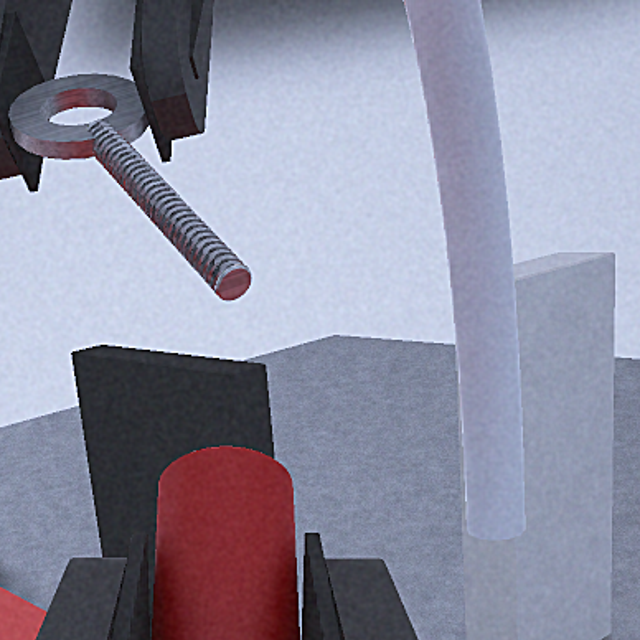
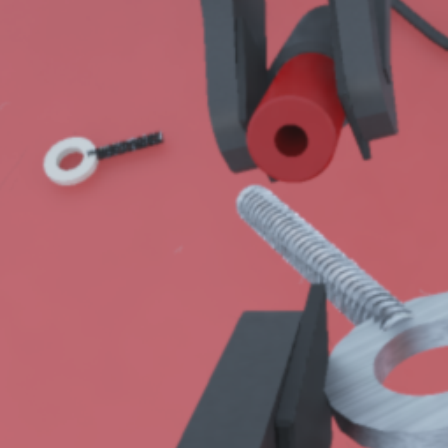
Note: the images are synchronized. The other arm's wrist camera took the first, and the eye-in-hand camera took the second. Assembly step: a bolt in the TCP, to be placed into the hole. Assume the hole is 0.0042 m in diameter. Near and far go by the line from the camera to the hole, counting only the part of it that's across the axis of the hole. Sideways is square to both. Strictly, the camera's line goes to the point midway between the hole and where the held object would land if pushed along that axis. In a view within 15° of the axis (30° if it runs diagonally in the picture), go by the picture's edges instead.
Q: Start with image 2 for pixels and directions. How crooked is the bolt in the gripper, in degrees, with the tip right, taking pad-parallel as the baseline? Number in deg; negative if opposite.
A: -29
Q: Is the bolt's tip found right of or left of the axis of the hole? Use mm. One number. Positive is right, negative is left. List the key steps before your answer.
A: Tip at (253, 202), hole at (291, 140)
Gap along the axis ≈ 23.4 mm
Pushed straight in, it lands at (282, 138)
Its miss has a component of 8.4 px left
Scale that way ≈ 8.22 px/mm
Offset = 8.4 / 8.22 = 1.0 mm
Answer: -1.0
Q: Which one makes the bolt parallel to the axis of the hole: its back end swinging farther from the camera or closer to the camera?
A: farther
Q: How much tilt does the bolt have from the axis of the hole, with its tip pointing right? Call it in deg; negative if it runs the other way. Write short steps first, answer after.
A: Tip at (253, 202)
30 mm back along its center line: (380, 316)
If it were straight, that would be at (193, 332)
The difference has a component of 165.4 px right
At about 12.7 px/mm, that's 165.4 / 12.7 = 13.0 mm
Its back end leans asin(13.0 / 30) = 26° that way, so its tip points left
Answer: -26
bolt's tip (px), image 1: (235, 284)
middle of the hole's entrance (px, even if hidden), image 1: (225, 484)
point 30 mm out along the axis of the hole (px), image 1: (225, 242)
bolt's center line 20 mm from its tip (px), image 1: (148, 189)
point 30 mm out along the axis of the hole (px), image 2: (253, 228)
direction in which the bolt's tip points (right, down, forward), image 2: [-0.42, -0.35, 0.84]
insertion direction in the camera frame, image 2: [0.06, -0.39, 0.92]
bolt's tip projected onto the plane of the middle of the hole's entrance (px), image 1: (236, 481)
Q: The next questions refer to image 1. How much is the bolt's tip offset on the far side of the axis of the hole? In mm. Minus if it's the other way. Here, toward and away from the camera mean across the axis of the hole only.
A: -0.5
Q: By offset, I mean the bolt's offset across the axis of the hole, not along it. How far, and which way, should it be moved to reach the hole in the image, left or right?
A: 0.9 mm left
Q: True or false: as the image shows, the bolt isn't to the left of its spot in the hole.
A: True
